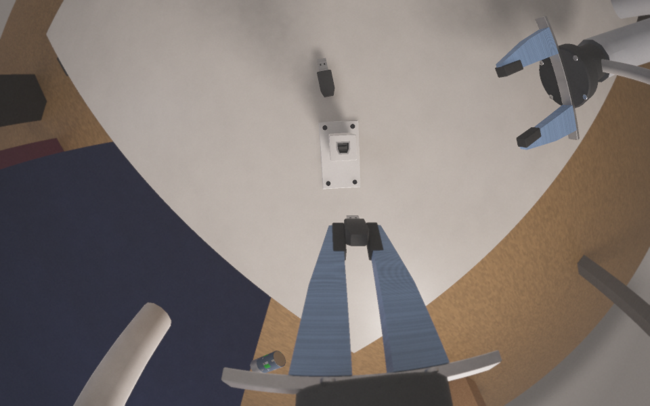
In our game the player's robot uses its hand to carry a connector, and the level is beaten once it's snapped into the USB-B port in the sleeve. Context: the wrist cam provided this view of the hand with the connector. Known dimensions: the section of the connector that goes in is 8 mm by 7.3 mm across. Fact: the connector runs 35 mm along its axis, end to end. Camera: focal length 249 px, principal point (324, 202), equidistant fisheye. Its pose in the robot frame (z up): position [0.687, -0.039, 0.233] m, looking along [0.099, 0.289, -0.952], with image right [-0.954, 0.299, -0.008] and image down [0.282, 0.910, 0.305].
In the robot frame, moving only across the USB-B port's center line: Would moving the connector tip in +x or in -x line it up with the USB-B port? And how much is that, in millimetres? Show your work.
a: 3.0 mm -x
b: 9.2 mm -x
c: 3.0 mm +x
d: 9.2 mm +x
Move right ≈ -4.5 mm, along [-0.95, 0.30, 0.00]
Move down in the image ≈ -44.8 mm, along [0.30, 0.95, 0.00]
x: -4.5 × -0.95 + -44.8 × 0.3 = -9.2 mm
Answer: b

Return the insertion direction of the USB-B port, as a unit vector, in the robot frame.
[0.00, 0.00, -1.00]

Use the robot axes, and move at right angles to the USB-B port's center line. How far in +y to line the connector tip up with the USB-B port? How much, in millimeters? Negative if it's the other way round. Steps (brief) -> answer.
Move right ≈ -4.5 mm, along [-0.95, 0.30, 0.00]
Move down in the image ≈ -44.8 mm, along [0.30, 0.95, 0.00]
y: -4.5 × 0.3 + -44.8 × 0.95 = -43.9 mm
Answer: -43.9

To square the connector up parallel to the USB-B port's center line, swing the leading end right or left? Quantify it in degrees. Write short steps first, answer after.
Leading end at (352, 220)
30 mm back along its center line: (357, 236)
If it were straight, that would be at (357, 240)
The difference has a component of 0.3 px right
At about 1.79 px/mm, that's 0.3 / 1.79 = 0.2 mm
Its tail end leans asin(0.2 / 30) = 0° that way
Answer: 0°

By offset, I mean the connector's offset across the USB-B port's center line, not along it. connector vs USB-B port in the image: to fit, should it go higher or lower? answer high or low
high

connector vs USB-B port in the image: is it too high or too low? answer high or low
low

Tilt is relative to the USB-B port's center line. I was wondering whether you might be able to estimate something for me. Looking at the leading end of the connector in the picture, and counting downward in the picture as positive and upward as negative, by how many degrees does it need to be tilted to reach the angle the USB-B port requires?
-4°

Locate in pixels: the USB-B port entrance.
(343, 147)

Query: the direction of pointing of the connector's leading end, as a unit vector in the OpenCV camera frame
[0.00, -0.23, 0.97]

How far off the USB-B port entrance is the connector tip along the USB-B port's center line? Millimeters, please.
Can't tell exactly when looking along the axis: roughly 25 to 45 mm. A side view would help.

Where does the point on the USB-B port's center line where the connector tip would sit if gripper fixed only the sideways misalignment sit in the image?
(346, 152)

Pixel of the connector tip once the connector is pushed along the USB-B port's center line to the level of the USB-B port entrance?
(347, 204)
